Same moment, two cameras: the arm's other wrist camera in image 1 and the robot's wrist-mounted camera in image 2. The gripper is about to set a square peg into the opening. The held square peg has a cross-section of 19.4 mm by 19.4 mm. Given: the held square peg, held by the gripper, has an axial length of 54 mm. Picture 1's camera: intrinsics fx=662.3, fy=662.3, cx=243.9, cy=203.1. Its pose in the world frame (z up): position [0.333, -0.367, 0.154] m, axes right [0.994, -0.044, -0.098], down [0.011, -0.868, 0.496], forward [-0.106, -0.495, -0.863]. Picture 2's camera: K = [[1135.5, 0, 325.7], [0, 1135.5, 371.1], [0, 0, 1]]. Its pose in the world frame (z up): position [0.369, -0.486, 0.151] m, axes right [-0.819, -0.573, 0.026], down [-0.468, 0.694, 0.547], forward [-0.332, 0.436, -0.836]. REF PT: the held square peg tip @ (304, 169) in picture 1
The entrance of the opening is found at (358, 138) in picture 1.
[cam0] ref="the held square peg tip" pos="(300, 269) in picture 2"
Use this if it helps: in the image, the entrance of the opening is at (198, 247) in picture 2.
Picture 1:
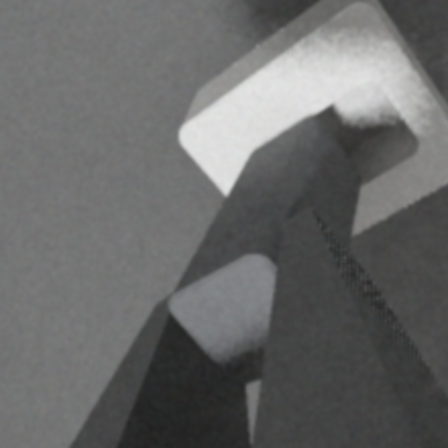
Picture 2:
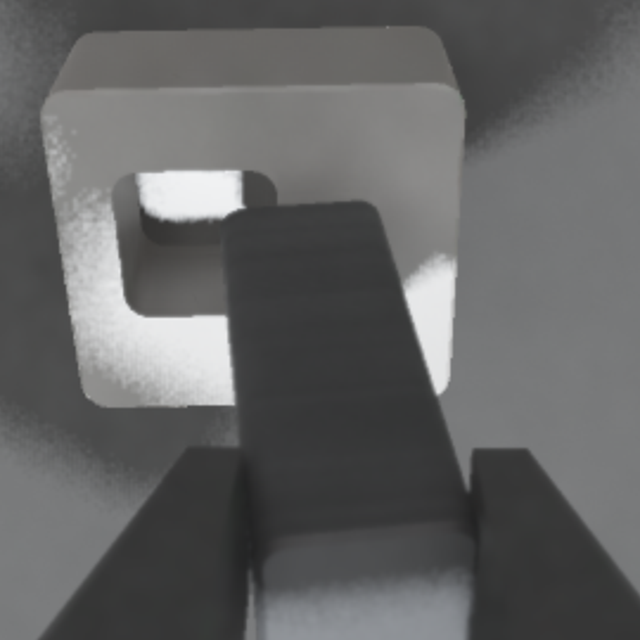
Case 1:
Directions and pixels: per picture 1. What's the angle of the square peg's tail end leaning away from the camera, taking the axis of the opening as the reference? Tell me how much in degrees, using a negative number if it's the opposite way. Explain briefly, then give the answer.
Tip at (304, 169)
50 mm back along its center line: (253, 309)
If it were straight, that would be at (298, 318)
The difference has a component of 7.4 px toward the camera
At about 5.21 px/mm, that's 7.4 / 5.21 = 1.4 mm
Its tail end leans asin(1.4 / 50) = 2° that way, so its tip points away from the camera
Final answer: -2
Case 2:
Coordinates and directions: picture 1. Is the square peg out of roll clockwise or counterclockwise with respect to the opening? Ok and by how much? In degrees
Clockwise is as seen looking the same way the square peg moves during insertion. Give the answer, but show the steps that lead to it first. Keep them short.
Across its tip, its midline runs from (280, 136) to (328, 200)
Matched to the opening, that would run from (280, 136) to (328, 200)
So it's rolled about 0°
Final answer: 0 deg
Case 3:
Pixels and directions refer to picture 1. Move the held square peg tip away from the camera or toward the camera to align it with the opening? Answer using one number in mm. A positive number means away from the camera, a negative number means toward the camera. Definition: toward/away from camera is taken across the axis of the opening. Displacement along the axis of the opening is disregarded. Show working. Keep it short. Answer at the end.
Picture 1: tip at (304, 169), opening at (358, 138)
Picture 2: tip at (300, 269), opening at (198, 247)
Let g be the gap along the axis, d the offset away from picture 1's camera, and s the offset to the right in picture 1
s ≈ -11.7 mm
In picture 1 it looks 4.8 mm out along the axis: 0.41 g + 0.91 d + 0.09 s = 4.8
In picture 2 it looks 0.7 mm out along the axis: 0.46 g - 0.83 d - 0.32 s = 0.7
Solving: g = 2.8 mm, d = 5.2 mm
Final answer: -5.2
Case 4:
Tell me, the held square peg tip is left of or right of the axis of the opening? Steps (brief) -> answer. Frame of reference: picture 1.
Tip at (304, 169), opening at (358, 138)
Gap along the axis ≈ 2.9 mm
Pushed straight in, it lands at (305, 163)
Its miss has a component of 54.6 px left
Scale that way ≈ 4.66 px/mm
Offset = 54.6 / 4.66 = 11.7 mm
Final answer: left
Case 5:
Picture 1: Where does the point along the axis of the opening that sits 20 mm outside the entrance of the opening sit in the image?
(364, 182)
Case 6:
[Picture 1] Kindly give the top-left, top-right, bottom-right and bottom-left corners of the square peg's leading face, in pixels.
(248, 156), (315, 115), (362, 181), (295, 218)
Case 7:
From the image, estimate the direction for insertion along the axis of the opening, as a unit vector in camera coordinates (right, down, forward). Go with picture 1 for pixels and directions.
[0.10, -0.50, 0.86]
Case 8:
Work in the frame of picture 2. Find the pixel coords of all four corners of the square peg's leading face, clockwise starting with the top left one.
(224, 211), (374, 201), (370, 322), (232, 333)
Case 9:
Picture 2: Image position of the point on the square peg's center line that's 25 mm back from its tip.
(326, 398)
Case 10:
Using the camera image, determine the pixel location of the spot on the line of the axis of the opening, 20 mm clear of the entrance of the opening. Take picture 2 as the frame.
(186, 330)
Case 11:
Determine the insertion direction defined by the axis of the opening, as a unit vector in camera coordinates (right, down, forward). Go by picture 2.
[-0.03, -0.55, 0.84]
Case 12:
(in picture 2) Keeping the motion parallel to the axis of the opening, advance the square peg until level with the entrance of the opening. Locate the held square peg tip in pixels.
(300, 258)
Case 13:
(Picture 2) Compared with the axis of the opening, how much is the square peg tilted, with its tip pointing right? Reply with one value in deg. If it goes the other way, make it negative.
-6
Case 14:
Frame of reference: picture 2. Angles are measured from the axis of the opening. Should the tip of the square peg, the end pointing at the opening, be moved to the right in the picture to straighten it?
Yes
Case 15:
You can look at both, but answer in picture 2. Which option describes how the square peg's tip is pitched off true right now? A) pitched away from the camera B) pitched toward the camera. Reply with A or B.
B
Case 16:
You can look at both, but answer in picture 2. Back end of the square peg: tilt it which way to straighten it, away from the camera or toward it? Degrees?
Toward the camera, 5°
